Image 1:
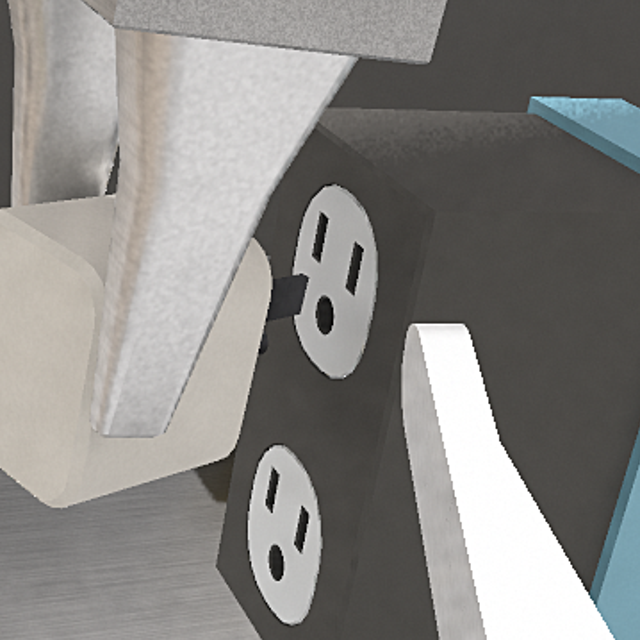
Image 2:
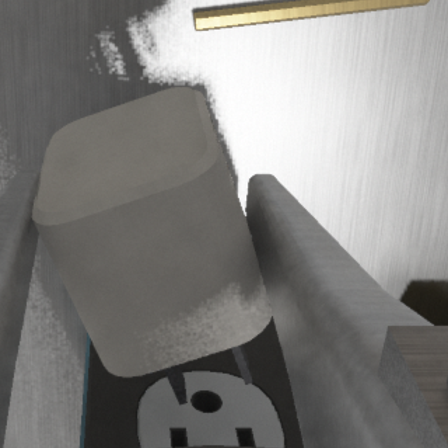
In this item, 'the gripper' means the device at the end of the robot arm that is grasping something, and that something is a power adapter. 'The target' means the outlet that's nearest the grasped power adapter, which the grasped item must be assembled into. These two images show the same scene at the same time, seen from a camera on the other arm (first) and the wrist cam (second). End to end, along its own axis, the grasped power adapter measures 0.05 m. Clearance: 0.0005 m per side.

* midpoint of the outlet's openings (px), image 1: (331, 282)
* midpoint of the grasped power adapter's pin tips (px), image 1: (267, 306)
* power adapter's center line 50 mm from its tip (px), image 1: (18, 359)
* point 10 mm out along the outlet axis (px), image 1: (274, 283)
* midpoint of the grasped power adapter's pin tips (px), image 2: (211, 363)
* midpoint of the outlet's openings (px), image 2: (209, 423)
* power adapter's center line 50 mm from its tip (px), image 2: (121, 143)
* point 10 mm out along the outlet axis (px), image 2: (214, 380)
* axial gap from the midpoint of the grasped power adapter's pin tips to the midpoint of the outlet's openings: 10.6 mm
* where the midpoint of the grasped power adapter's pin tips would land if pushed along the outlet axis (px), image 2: (207, 407)
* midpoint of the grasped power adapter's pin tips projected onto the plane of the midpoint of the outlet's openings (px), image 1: (326, 305)

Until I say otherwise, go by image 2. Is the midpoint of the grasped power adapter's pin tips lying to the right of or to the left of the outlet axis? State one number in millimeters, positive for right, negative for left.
-0.8

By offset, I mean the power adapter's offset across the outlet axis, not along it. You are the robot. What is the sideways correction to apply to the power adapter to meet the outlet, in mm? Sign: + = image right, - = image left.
+0.8 mm

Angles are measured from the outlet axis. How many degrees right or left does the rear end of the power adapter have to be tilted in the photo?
21.7° right.

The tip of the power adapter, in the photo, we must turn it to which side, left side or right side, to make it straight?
left

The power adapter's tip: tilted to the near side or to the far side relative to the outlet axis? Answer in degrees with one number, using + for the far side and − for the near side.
+7.2

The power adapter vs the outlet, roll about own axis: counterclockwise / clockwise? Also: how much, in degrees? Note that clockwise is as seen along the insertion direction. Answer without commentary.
clockwise, 0.8°

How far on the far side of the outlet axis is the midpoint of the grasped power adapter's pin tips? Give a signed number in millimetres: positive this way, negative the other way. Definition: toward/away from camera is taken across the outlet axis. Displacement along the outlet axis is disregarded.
+4.1

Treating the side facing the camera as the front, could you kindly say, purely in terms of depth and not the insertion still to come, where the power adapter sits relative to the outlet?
Behind it
